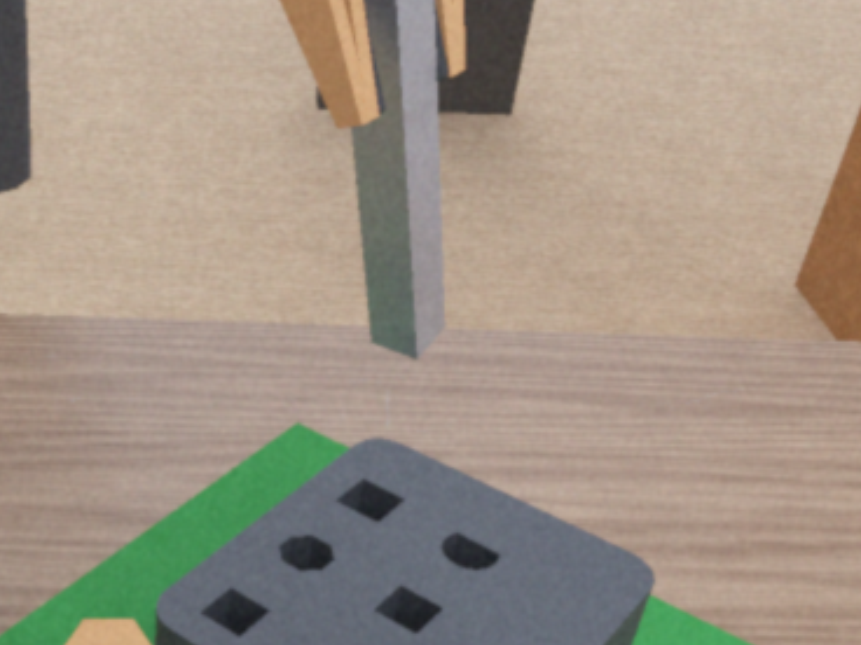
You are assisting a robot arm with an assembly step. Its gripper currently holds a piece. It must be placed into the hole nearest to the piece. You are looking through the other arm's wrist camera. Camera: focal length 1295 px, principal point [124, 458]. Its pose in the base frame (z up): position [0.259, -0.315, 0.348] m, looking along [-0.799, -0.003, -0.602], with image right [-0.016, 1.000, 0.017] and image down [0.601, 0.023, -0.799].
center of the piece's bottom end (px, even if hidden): [408, 336]
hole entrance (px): [370, 500]
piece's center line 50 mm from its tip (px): [391, 72]
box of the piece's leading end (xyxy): [374, 314, 441, 359]
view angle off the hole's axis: 52 degrees
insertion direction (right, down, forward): [-0.02, 0.80, 0.60]
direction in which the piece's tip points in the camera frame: [0.21, 0.66, 0.73]
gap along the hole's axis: 35.4 mm
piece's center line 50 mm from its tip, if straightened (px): [460, 35]
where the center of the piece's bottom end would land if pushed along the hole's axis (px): [379, 503]
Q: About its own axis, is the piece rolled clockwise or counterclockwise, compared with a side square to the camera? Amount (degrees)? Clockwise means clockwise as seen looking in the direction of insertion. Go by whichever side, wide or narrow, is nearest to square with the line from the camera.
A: clockwise, 33 degrees
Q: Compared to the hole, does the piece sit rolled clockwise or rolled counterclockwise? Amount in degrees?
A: counterclockwise, 2 degrees
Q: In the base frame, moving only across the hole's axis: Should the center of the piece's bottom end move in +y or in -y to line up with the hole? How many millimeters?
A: -y, 1.4 mm
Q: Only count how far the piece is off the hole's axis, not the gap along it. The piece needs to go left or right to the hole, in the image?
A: Left
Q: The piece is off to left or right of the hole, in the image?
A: Right
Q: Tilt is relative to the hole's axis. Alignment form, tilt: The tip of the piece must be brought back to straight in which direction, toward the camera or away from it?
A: The tip must be brought back 14° toward the camera.
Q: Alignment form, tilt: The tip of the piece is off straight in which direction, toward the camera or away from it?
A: The tip is off straight by 14° away from the camera.
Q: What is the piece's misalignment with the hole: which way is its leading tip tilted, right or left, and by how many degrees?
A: Right, 10 degrees
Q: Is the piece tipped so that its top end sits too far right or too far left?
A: left
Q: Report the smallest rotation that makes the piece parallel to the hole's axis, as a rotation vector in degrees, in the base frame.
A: [-13, -11, 0]
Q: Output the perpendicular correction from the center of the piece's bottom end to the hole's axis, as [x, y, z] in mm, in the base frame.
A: [-0.9, -1.4, 0.0]
